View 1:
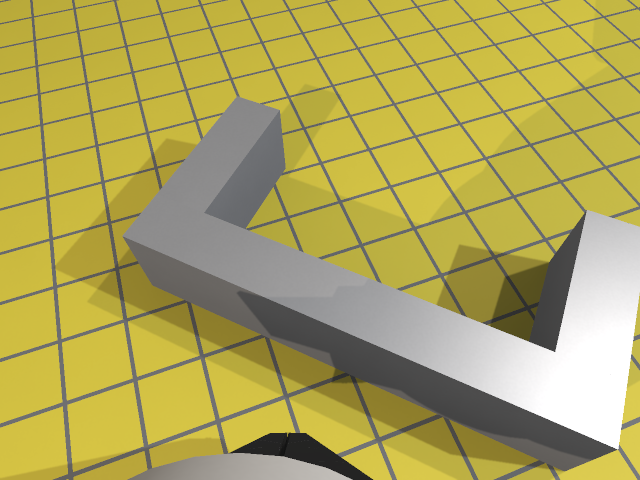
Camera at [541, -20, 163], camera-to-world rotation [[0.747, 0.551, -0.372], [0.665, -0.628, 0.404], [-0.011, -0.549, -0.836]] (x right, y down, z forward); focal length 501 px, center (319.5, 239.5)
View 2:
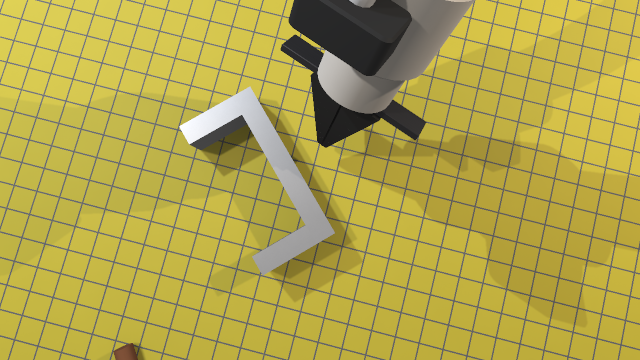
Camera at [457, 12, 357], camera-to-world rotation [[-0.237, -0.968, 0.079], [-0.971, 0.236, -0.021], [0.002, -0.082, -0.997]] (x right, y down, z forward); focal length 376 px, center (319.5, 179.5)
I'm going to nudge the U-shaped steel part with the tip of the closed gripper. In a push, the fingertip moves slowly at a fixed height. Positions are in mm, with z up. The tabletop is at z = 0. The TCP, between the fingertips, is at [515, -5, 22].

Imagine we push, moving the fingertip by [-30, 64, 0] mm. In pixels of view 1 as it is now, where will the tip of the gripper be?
[353, 228]

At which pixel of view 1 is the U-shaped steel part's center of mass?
[367, 287]

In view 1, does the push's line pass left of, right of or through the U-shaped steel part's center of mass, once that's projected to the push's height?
Left of it

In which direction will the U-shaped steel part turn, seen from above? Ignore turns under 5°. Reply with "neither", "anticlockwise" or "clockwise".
clockwise

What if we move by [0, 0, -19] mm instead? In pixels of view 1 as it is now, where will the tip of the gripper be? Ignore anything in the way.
[292, 454]

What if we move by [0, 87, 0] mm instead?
[466, 235]
